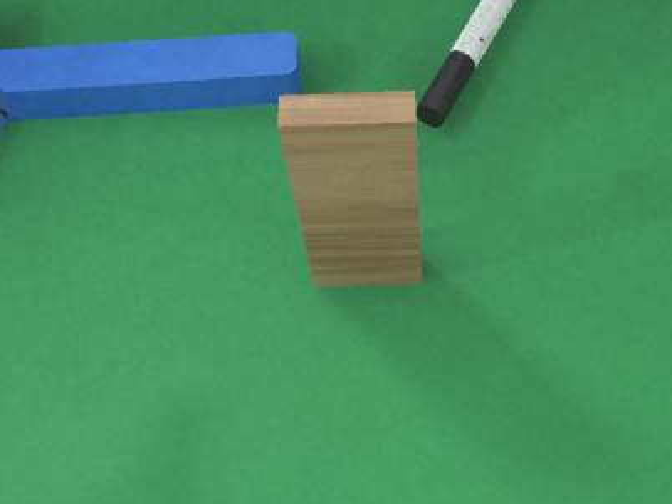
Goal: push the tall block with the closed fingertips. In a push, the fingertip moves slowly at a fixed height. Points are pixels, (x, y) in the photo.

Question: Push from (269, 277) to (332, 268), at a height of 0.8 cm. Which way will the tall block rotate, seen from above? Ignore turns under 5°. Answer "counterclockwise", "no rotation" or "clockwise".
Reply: no rotation
